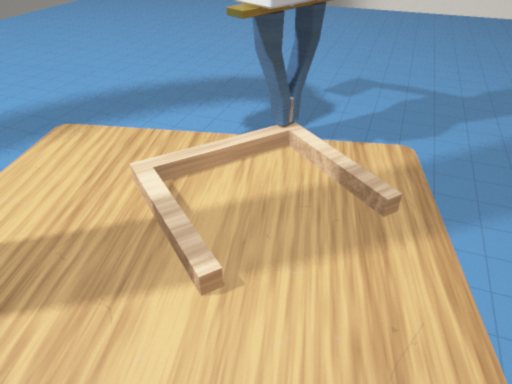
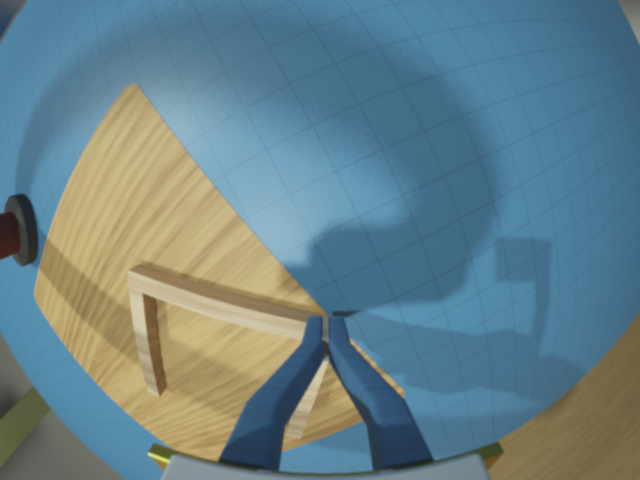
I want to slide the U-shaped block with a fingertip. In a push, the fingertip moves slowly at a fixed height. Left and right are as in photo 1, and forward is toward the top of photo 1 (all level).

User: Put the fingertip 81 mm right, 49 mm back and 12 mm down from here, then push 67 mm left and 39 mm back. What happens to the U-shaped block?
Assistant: It slides, and turns clockwise by about 10° (seen from above).
